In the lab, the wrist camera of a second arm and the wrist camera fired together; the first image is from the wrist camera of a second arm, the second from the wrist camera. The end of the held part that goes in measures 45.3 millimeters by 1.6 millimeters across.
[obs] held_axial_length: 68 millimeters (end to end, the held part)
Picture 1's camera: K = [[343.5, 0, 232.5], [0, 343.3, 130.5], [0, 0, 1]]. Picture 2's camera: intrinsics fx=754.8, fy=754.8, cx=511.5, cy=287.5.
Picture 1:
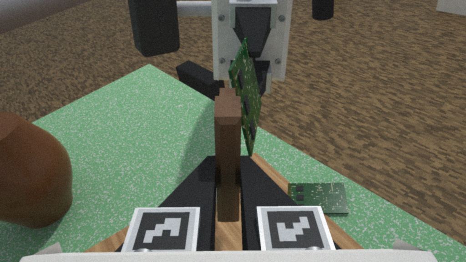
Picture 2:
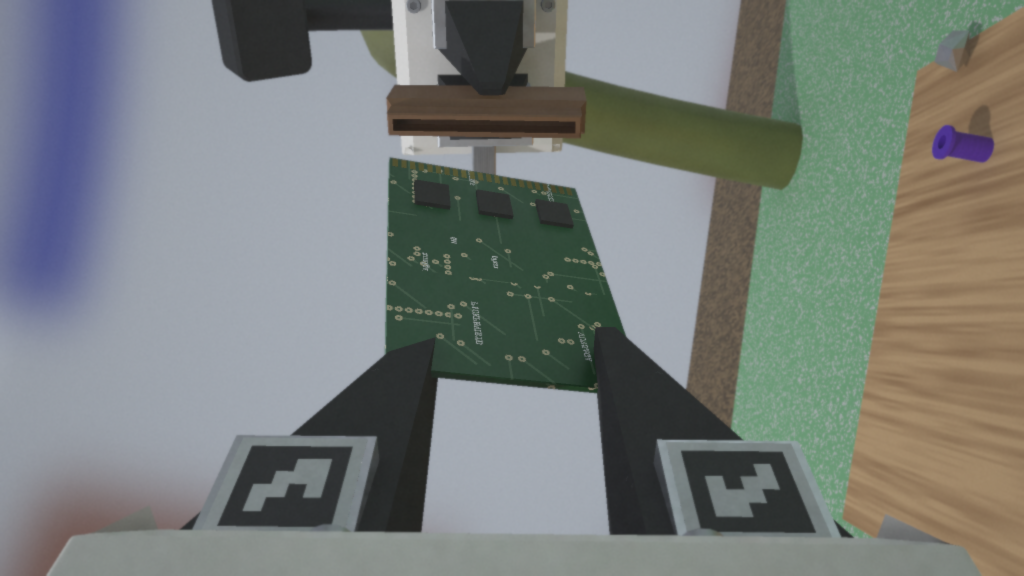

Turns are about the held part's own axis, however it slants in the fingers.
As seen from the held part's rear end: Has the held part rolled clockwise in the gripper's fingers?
Yes

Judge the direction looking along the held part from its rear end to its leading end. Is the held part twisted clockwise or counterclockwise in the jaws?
Clockwise

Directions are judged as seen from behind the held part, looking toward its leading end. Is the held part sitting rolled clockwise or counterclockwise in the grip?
Clockwise
